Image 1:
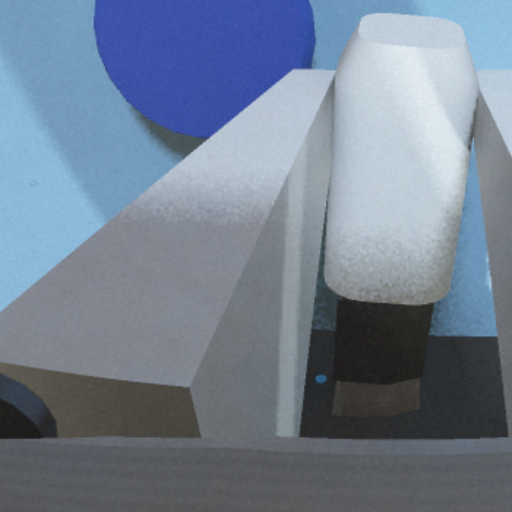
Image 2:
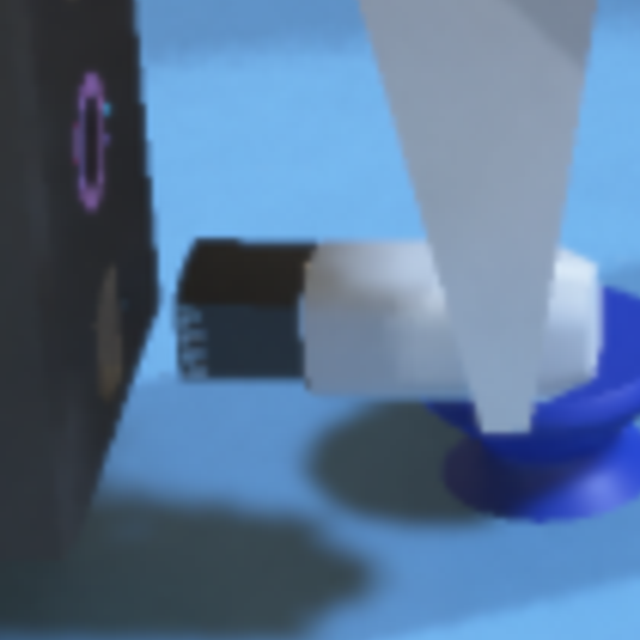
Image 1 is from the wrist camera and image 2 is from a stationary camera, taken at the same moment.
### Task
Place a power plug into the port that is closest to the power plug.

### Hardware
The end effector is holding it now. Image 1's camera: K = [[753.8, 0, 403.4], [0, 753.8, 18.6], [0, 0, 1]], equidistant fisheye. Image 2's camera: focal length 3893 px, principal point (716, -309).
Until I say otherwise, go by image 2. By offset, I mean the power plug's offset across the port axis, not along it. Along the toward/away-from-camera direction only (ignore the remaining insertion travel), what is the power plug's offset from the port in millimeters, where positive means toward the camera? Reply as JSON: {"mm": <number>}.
{"mm": 1.7}
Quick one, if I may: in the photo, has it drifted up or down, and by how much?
Up, 2.9 mm
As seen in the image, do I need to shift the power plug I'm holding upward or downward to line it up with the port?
downward
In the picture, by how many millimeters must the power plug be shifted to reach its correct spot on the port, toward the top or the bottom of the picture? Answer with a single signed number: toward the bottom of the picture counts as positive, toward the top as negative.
+2.9 mm
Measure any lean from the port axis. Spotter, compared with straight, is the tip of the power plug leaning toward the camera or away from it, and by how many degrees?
Away from the camera, 2.7°
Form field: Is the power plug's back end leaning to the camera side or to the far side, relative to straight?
The back end leans 2.7° to the camera side.
